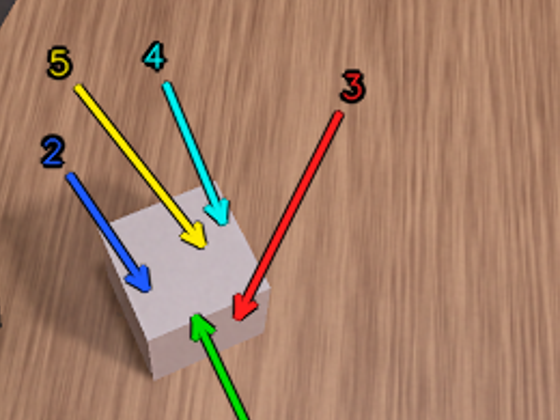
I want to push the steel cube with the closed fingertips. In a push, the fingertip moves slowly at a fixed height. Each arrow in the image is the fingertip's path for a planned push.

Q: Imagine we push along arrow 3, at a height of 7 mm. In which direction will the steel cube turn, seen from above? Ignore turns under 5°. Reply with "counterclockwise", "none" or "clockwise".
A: clockwise
